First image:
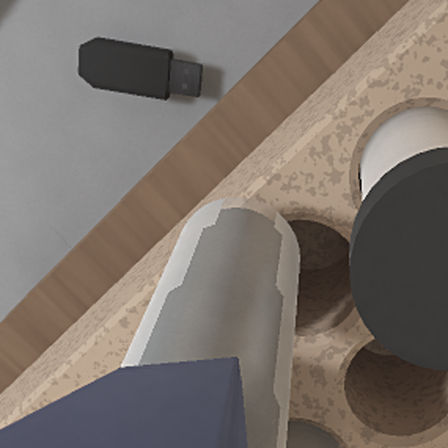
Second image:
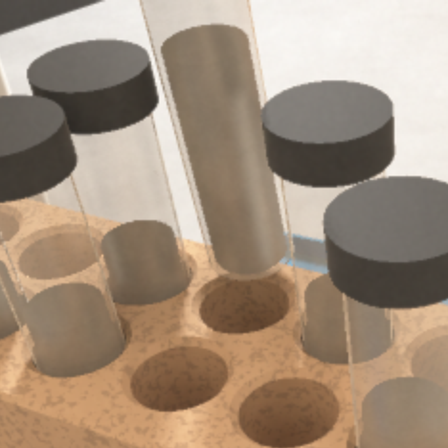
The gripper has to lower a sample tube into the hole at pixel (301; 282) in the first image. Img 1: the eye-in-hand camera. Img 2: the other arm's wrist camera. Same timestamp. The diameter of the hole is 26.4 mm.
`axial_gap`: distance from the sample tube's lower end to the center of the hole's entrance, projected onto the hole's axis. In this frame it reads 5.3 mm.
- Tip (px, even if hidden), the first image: (239, 256)
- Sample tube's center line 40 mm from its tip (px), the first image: (219, 335)
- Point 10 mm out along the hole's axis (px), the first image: (299, 298)
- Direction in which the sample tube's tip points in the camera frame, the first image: [0.01, -0.50, 0.87]
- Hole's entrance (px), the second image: (243, 300)
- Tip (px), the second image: (252, 256)
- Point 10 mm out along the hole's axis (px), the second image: (237, 272)
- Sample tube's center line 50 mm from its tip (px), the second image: (216, 96)
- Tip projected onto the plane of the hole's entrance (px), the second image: (254, 271)
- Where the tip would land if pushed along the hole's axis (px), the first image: (241, 249)
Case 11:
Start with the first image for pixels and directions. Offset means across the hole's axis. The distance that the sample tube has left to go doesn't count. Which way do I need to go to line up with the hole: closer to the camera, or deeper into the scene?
Deeper into the scene.
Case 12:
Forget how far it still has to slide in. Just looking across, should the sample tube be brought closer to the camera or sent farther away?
farther away
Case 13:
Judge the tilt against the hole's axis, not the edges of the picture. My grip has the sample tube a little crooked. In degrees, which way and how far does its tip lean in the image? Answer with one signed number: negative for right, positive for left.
2°
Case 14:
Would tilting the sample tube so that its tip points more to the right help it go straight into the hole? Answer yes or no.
yes
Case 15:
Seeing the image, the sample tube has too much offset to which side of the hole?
The left
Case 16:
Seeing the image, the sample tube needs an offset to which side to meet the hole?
The right
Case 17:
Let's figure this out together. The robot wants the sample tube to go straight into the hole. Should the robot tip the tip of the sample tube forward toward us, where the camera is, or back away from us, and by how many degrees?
Back away from us, 2 degrees.
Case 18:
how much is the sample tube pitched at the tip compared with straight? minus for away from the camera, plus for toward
+2°
